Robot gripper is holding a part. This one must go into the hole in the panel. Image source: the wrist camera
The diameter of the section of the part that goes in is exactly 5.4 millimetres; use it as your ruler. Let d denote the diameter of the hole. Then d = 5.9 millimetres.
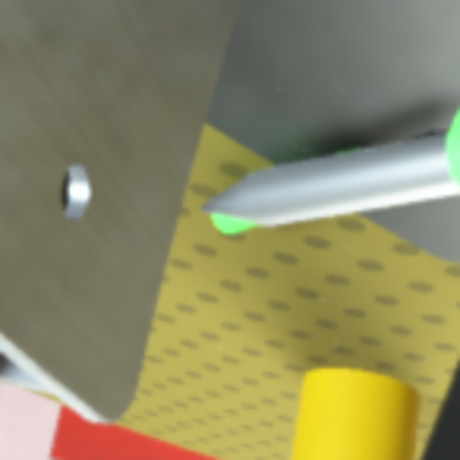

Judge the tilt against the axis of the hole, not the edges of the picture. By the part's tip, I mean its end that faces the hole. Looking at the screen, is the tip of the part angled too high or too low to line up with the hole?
Too low

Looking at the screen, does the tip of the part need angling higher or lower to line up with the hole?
Higher

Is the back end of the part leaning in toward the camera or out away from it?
toward

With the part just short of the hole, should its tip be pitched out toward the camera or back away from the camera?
Out toward the camera
